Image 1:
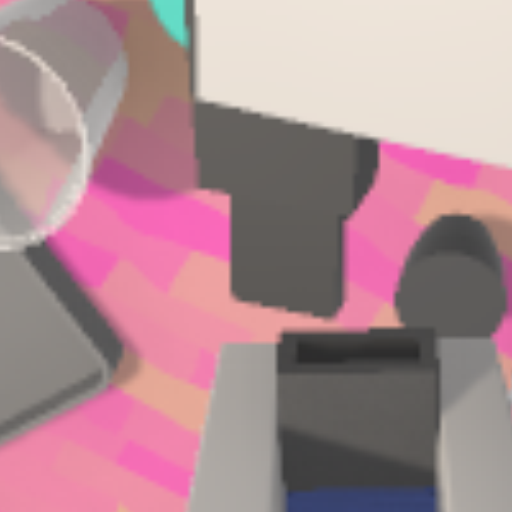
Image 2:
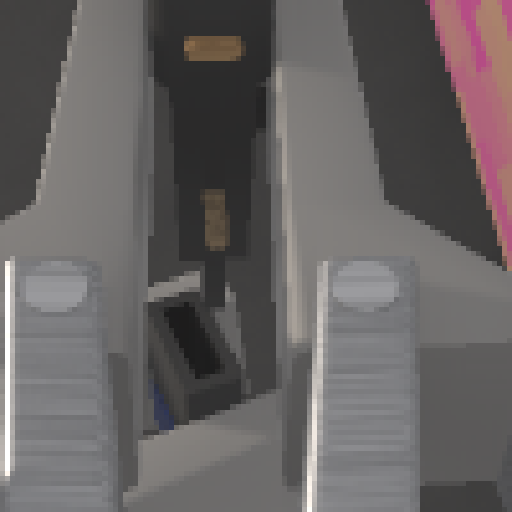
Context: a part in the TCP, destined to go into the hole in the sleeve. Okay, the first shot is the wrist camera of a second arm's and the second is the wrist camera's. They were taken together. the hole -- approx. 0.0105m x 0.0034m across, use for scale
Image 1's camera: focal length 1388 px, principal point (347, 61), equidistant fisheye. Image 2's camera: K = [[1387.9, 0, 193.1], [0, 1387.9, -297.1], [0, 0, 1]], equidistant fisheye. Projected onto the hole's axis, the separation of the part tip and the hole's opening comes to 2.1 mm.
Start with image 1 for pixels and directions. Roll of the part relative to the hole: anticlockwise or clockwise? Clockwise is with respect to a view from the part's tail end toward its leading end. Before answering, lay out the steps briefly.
Across its leading end, its midline runs from (239, 293) to (337, 313)
Matched to the hole, that would run from (235, 302) to (340, 304)
So it's rolled about 19° clockwise
Answer: Clockwise
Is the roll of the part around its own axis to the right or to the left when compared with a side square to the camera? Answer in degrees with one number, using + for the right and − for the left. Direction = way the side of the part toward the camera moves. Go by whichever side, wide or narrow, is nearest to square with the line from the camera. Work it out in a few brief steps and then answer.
Across its leading end, its midline runs from (239, 293) to (337, 313)
Square to the camera, that would run from (235, 303) to (340, 303)
So it's rolled about 21° to the left
Answer: -21
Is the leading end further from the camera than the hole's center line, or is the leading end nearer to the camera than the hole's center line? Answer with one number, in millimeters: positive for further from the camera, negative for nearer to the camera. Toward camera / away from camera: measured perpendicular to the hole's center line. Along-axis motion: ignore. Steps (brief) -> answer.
Image 1: leading end at (288, 303), hole at (357, 350)
Image 2: leading end at (210, 278), hole at (193, 339)
Let g be the gap along the axis, d the offset away from image 1's camera, and s the offset to the right in image 1
s ≈ -5.8 mm
In image 1 it looks 4.3 mm out along the axis: 0.82 g + 0.57 d + 0.02 s = 4.3
In image 2 it looks 2.3 mm across the axis (right is positive): 0.93 d + 0.36 s = 2.3
Solving: g = 2.1 mm, d = 4.7 mm
Answer: 4.7
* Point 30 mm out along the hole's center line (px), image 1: (349, 21)
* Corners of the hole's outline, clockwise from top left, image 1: (296, 340), (418, 337), (420, 360), (295, 363)
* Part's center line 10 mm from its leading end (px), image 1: (288, 203)
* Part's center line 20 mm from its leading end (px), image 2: (210, 159)
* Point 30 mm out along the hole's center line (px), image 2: (184, 148)
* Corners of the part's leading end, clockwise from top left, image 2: (198, 247), (219, 246), (224, 310), (202, 310)
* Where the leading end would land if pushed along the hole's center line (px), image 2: (211, 289)
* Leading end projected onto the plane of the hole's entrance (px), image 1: (289, 323)
